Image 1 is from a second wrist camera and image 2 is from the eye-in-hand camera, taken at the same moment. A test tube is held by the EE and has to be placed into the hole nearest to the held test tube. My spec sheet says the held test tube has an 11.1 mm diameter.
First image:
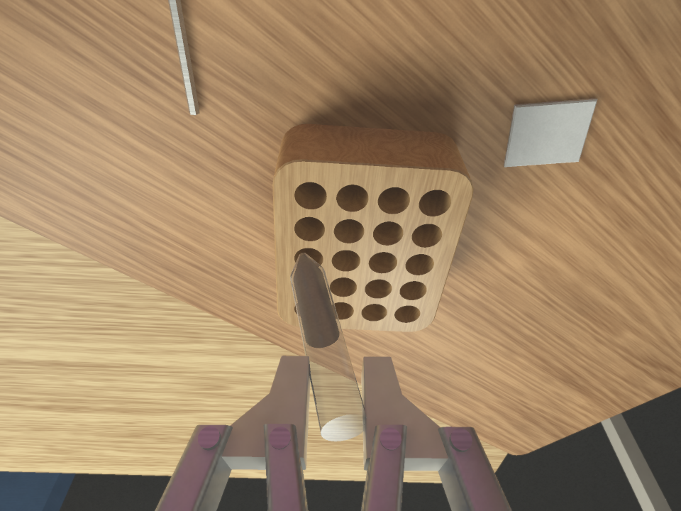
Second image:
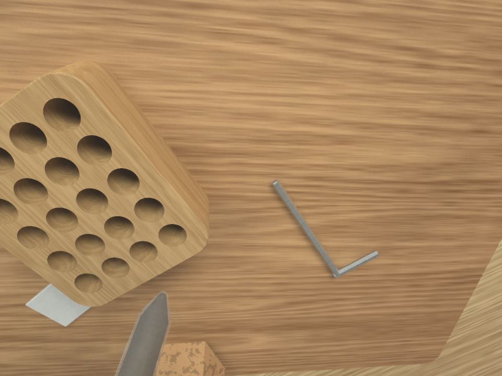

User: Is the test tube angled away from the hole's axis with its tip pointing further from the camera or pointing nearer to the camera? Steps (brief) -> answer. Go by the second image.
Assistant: If it were straight, the test tube would be seen about 46° from end-on
It's seen about 56° from end-on
Its rear end leans 56 - 46 = 10° further from the camera, so its tip points nearer to the camera
Final answer: Nearer
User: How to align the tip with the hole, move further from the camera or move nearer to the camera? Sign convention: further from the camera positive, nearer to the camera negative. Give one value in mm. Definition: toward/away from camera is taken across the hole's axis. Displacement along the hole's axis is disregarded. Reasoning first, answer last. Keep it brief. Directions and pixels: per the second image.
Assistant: The second image: tip at [163, 293], hole at [172, 235]
The first image: tip at [302, 255], hole at [310, 196]
Let g be the gap along the axis, d the offset away from the second image's camera, and s the offset to the right in the second image
s ≈ 0.3 mm
In the second image it looks 20.6 mm out along the axis: 0.6 g + 0.8 d = 20.6
In the first image it looks 19.8 mm out along the axis: 0.55 g - 0.63 d - 0.55 s = 19.8
Solving: g = 35.4 mm, d = -0.8 mm
Final answer: +0.8
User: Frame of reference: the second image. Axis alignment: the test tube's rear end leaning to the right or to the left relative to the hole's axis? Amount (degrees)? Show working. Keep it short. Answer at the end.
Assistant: Tip at [163, 293]
20 mm back along its center line: [145, 347]
If it were straight, that would be at [155, 342]
The difference has a component of 9.3 px to the left
At about 3.35 px/mm, that's 9.3 / 3.35 = 2.8 mm
Its rear end leans asin(2.8 / 20) = 8° that way, so its tip points to the right
Final answer: Left, 8°
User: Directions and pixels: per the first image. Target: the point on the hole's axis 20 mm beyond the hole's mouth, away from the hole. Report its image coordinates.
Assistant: [307, 227]
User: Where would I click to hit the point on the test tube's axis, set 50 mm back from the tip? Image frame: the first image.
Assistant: [334, 384]
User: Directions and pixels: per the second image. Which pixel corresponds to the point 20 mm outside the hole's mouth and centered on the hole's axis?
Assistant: [167, 265]
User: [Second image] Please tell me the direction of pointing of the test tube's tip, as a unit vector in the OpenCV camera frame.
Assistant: [0.07, -0.58, 0.81]
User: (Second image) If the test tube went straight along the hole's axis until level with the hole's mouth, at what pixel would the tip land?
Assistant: [173, 234]
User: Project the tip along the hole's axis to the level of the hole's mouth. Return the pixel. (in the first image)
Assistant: [308, 196]
